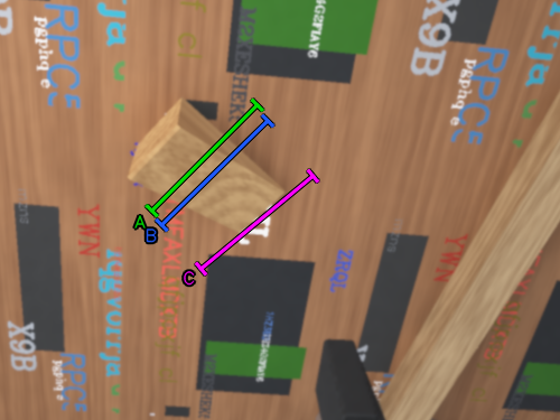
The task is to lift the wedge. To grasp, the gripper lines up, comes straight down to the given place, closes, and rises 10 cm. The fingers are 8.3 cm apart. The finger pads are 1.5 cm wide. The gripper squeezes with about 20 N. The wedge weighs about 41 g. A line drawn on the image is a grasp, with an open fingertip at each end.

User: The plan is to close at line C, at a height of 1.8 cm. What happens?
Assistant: The fingers miss it, and close on air.
